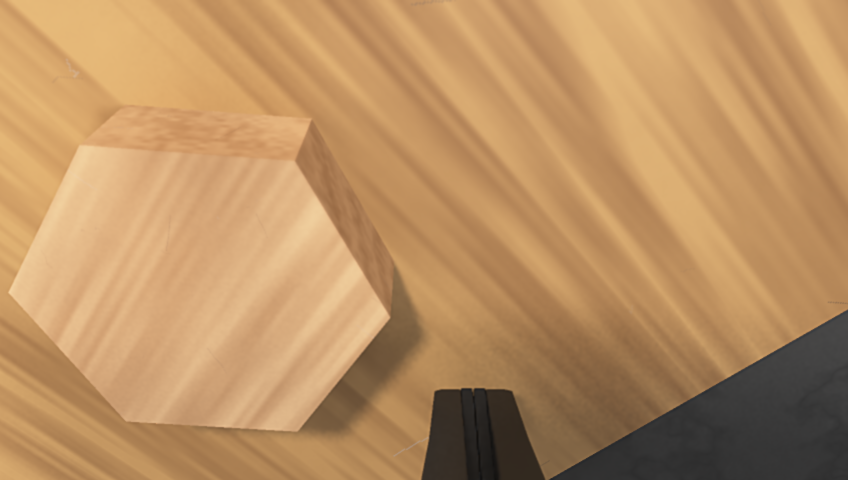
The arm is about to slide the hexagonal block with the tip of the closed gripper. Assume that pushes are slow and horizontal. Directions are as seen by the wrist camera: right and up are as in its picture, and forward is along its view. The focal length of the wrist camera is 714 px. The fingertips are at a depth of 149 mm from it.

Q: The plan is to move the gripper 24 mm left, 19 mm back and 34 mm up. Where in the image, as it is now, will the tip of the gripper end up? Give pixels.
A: (348, 232)

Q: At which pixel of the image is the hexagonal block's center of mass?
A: (215, 275)

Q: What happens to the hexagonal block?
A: It slides, and turns counterclockwise by about 30° (seen from above).
